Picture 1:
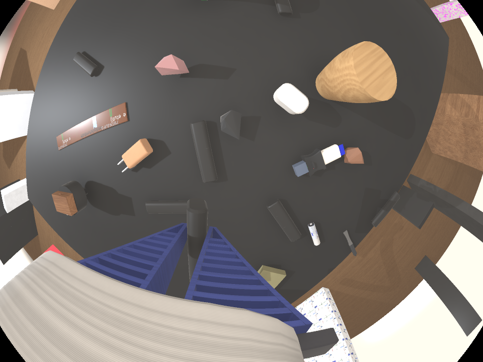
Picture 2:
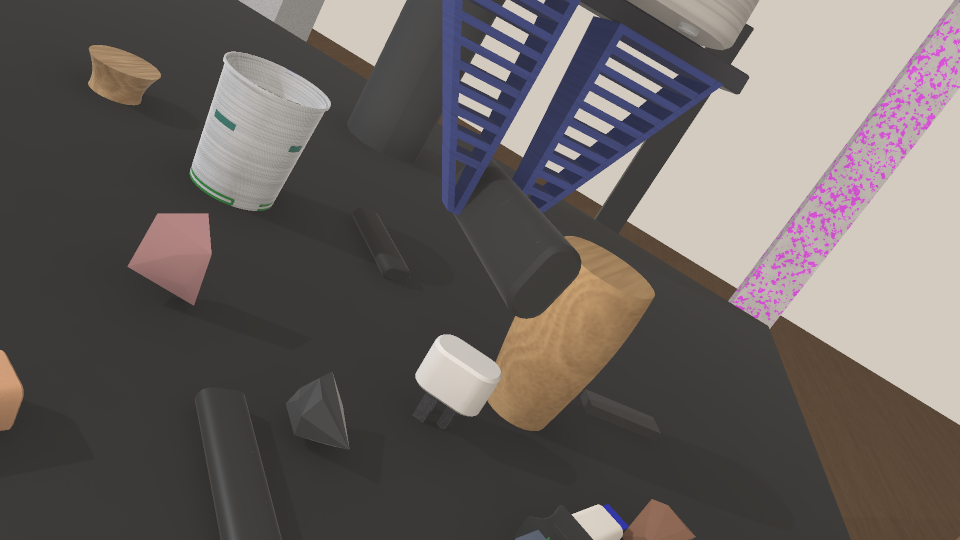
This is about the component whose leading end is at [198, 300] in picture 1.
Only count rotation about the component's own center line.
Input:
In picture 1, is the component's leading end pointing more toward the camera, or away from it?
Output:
away

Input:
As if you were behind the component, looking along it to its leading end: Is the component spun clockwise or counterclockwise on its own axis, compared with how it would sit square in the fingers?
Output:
counterclockwise

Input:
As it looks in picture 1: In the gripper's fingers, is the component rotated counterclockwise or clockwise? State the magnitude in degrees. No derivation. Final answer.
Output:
15.0 deg counterclockwise

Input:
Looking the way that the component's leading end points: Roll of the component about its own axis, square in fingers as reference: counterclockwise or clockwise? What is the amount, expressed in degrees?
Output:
15.0 deg counterclockwise
